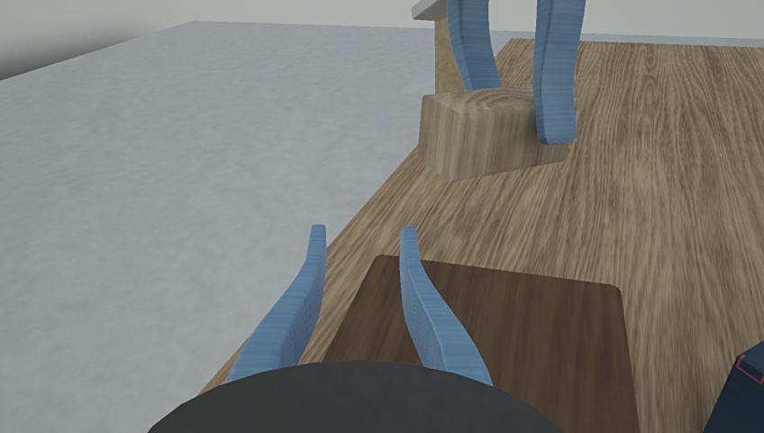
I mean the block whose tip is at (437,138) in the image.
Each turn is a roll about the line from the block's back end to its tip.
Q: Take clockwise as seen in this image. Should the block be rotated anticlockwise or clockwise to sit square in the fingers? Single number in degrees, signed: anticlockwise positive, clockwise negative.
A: 28
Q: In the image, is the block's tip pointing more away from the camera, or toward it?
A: toward
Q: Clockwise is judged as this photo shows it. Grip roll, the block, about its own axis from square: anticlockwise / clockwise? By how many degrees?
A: 28 degrees clockwise
